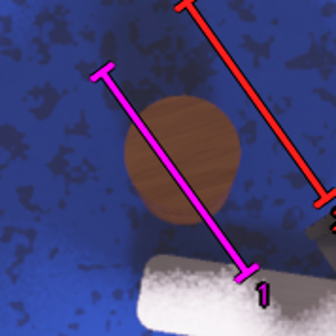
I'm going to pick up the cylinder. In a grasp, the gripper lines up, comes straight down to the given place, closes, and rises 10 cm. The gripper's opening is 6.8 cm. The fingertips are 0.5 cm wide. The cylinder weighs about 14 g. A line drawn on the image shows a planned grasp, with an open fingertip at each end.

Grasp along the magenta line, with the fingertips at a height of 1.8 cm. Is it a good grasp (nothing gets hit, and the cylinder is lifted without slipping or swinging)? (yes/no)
yes
